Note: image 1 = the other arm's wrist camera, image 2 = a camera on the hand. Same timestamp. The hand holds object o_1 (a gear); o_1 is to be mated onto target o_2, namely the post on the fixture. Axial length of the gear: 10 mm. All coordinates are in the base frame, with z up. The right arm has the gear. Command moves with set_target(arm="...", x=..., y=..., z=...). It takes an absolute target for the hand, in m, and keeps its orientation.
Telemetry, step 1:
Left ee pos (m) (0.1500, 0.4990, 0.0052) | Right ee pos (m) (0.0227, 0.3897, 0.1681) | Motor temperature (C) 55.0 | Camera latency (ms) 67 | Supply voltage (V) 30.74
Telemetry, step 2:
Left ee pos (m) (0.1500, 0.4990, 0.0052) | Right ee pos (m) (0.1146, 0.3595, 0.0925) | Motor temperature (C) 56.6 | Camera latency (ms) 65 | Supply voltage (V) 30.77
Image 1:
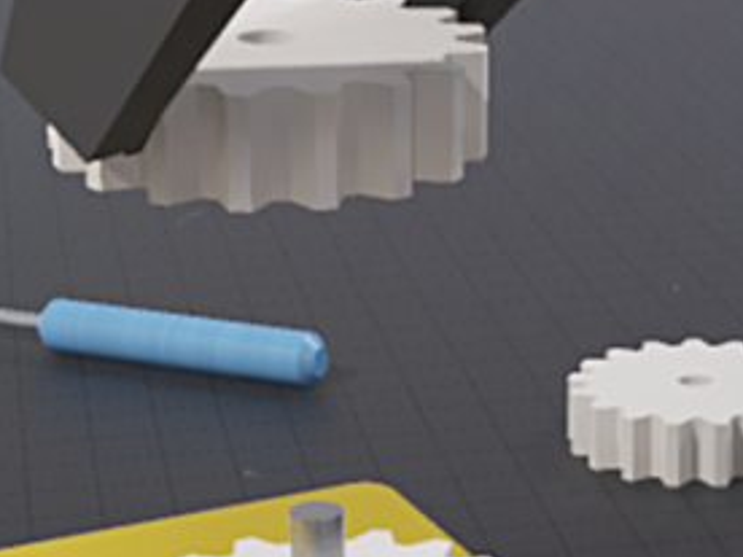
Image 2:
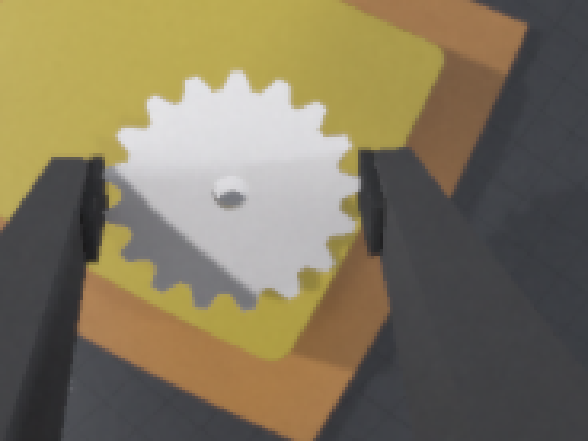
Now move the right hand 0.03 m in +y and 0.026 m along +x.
set_target(arm="right", x=0.1406, y=0.3895, z=0.0925)

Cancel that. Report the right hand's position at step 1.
(0.0227, 0.3897, 0.1681)
